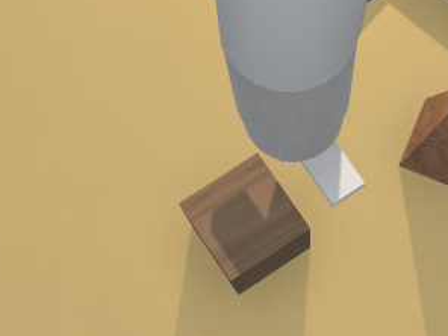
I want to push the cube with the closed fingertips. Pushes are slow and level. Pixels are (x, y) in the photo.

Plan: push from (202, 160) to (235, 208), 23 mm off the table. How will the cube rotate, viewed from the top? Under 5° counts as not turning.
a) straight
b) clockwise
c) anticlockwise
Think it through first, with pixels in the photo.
In the photo, it goes mostly down.
The center of mass is at (247, 226).
The push's line passes through the center of mass.
Pushing down, through the center of mass, slides it with almost no turn.
Answer: a
